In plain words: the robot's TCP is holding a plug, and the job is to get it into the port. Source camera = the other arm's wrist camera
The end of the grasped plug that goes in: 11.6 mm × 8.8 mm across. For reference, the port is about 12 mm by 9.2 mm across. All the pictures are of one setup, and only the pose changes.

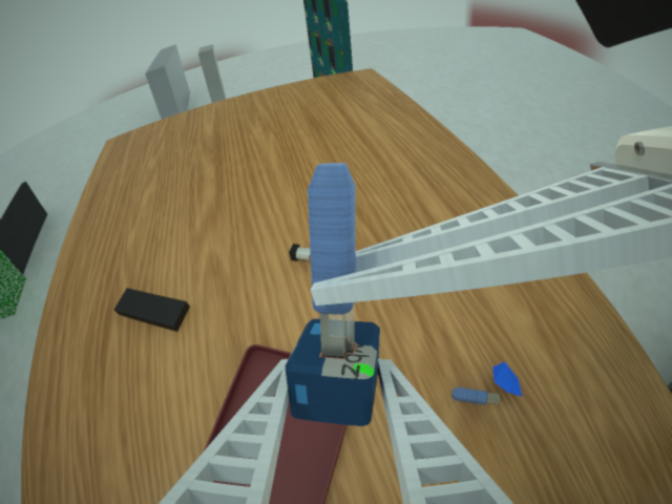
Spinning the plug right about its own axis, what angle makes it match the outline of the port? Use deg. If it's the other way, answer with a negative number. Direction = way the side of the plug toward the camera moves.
0
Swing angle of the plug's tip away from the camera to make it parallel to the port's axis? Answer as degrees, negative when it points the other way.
0
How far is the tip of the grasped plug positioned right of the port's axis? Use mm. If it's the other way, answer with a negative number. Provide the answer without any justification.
0.0
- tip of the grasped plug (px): (335, 346)
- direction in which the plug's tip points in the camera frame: [0.02, 0.95, 0.30]

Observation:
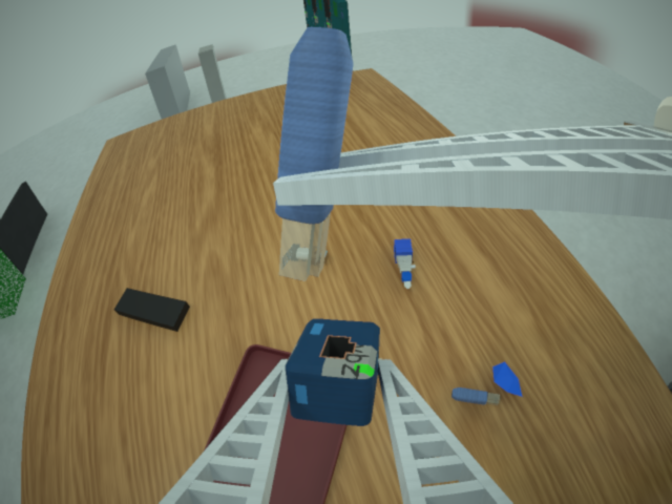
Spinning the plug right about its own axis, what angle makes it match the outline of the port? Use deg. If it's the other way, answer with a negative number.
+2
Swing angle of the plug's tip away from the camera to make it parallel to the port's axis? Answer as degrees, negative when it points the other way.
-10
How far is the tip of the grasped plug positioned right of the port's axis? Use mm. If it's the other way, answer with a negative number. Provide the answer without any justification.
-9.1
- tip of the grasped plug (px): (299, 267)
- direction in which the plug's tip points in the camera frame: [-0.13, 0.88, 0.46]
